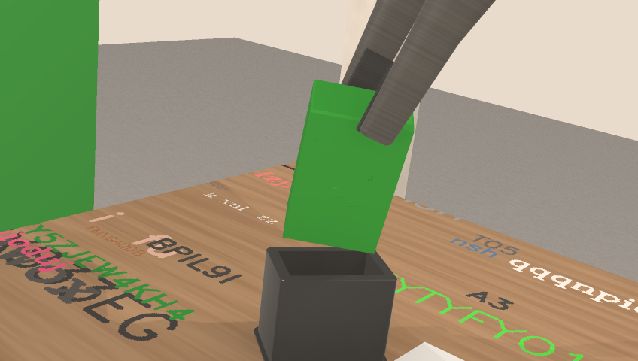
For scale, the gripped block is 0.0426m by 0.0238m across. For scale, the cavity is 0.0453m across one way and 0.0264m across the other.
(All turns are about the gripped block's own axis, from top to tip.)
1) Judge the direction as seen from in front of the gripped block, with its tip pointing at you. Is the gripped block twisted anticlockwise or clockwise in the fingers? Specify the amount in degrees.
anticlockwise, 16°
